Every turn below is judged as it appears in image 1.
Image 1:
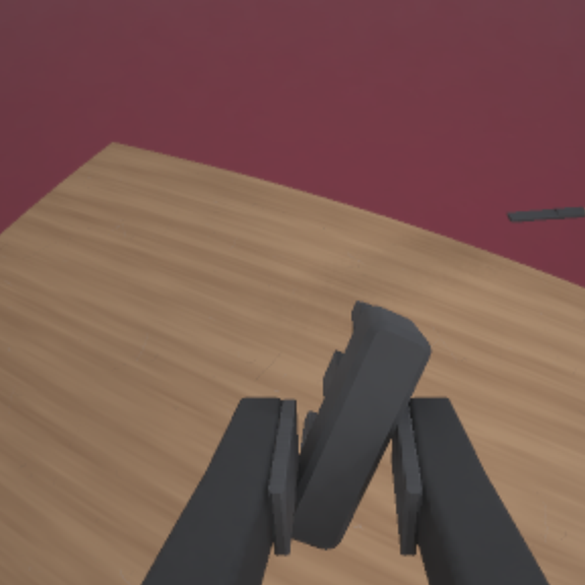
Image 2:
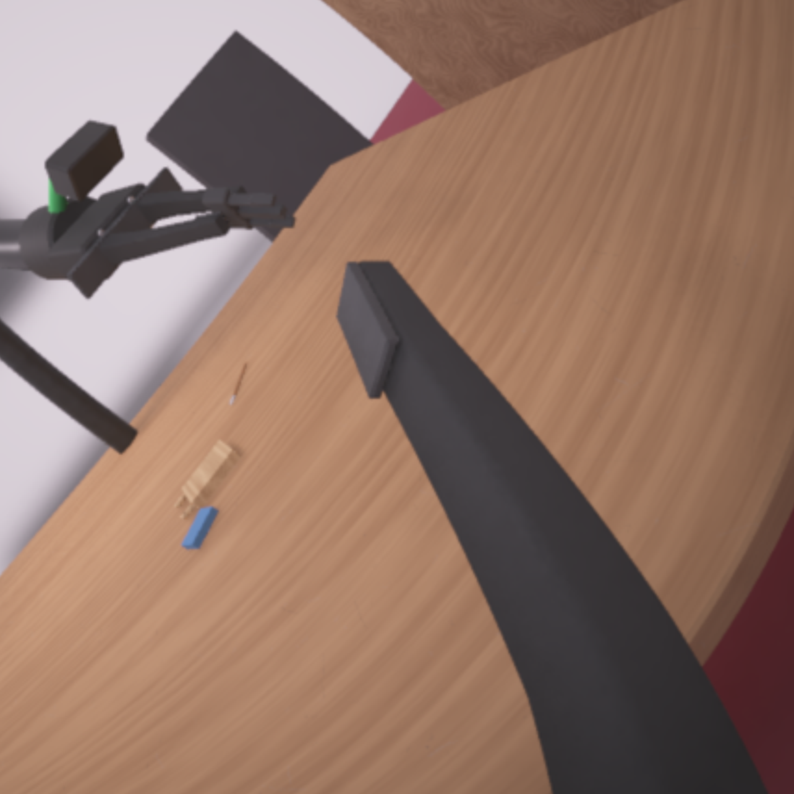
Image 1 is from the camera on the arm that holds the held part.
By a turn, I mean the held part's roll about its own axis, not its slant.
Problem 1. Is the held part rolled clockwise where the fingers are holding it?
Yes
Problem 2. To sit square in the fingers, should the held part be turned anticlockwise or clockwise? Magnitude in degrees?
Anticlockwise, 23°
